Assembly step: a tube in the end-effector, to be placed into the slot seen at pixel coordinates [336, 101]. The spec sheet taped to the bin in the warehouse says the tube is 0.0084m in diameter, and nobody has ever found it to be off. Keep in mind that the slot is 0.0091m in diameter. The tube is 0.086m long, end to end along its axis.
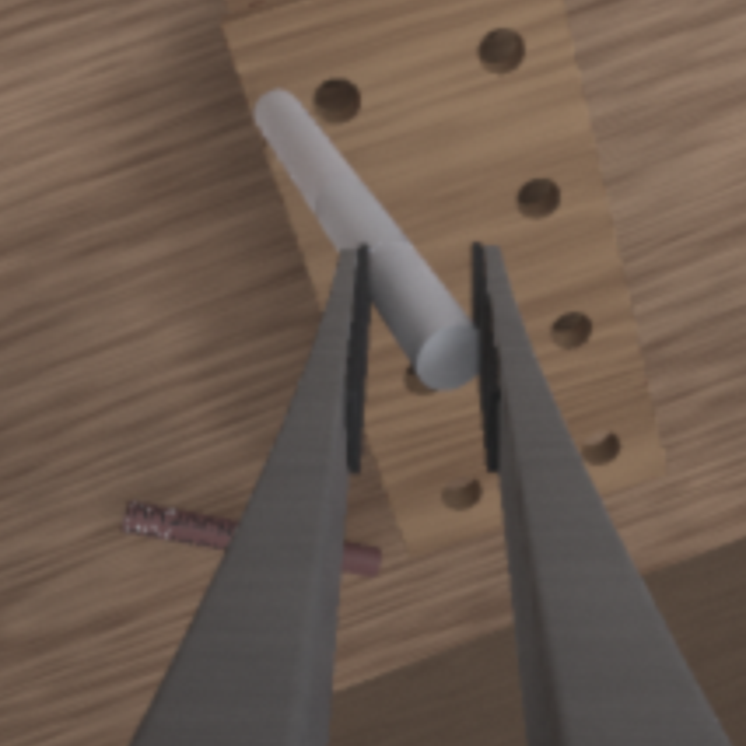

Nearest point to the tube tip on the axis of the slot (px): [337, 103]
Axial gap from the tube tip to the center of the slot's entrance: 0.9 mm
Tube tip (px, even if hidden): [275, 110]
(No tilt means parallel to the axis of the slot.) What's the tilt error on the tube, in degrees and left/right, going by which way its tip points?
12° left
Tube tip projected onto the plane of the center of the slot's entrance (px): [275, 108]
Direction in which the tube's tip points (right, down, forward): [-0.36, -0.32, 0.88]
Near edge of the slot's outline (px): [334, 78]
